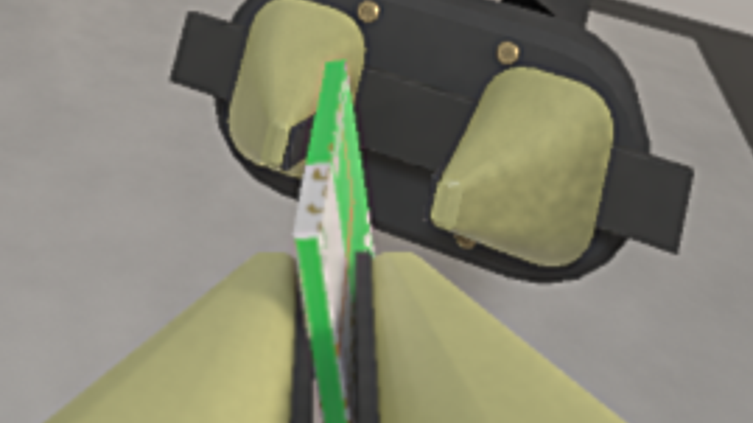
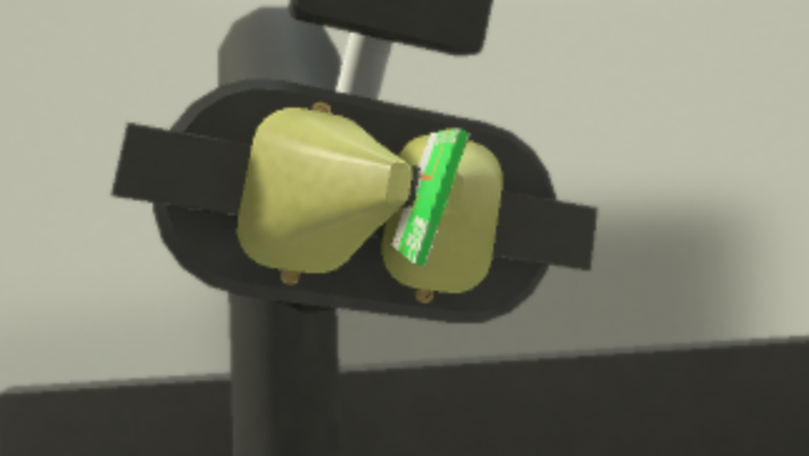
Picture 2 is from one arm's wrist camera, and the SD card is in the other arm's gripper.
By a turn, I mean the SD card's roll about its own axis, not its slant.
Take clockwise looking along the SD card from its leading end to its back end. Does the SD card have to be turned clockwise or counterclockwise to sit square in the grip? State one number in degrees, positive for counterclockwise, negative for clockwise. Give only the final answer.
8
